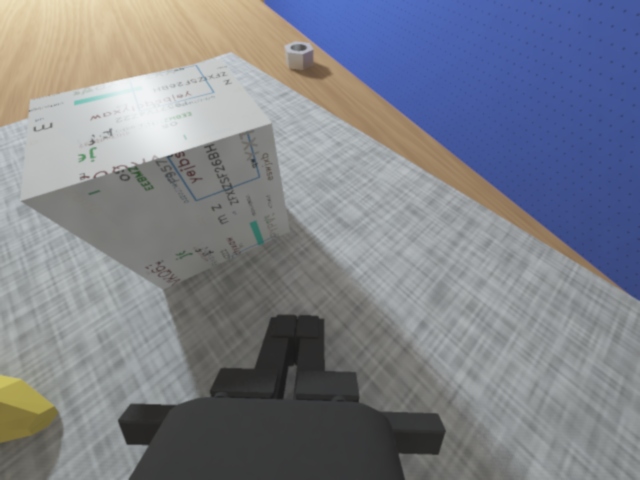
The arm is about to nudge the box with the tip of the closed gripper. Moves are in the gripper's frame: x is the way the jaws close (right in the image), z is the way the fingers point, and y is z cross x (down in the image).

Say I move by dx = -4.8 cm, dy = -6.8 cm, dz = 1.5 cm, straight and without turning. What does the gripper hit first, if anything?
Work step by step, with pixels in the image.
Path of the gripper's tip: [297, 329] to [198, 186]
Height above the table: 1.3 cm to 5.7 cm
After 6.4 cm, a finger hits the box at [193, 207].
Answer: The box
